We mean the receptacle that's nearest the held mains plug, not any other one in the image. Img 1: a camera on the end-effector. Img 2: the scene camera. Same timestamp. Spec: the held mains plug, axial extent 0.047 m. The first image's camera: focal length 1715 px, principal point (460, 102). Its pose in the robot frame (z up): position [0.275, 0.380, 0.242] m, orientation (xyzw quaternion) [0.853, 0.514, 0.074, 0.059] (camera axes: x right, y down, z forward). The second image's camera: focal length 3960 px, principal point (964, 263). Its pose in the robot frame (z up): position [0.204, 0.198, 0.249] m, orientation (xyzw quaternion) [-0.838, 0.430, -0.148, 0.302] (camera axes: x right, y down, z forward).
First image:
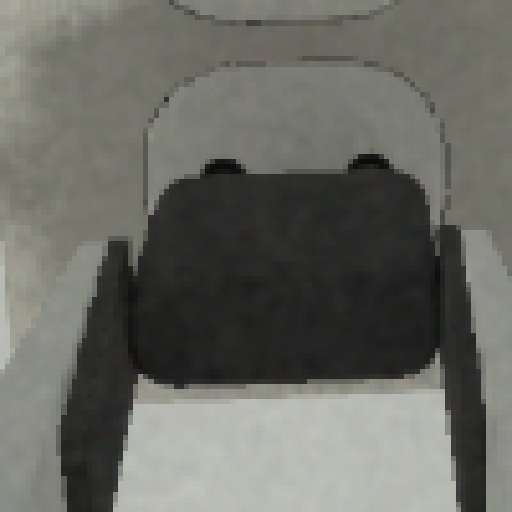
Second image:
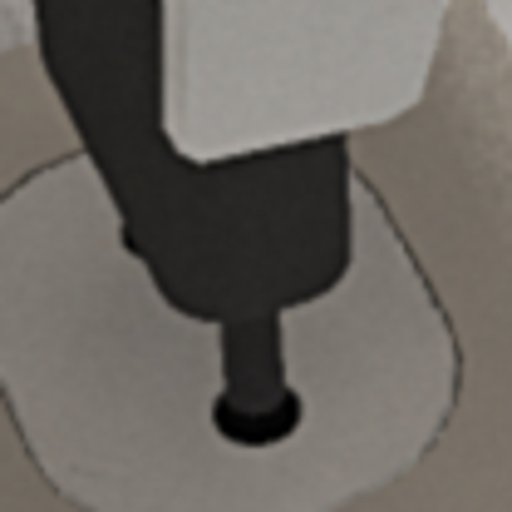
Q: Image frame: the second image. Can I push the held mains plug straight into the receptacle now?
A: Yes. It's lined up and straight, so slide it straight in.
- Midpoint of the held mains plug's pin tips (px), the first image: (296, 183)
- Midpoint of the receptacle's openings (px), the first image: (296, 178)
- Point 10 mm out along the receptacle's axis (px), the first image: (295, 204)
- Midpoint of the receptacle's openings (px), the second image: (209, 319)
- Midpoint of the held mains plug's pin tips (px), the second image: (207, 302)
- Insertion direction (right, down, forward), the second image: [-0.08, 0.67, 0.74]
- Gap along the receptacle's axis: 2.0 mm
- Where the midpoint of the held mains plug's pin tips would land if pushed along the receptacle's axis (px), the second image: (209, 320)
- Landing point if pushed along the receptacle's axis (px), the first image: (296, 178)
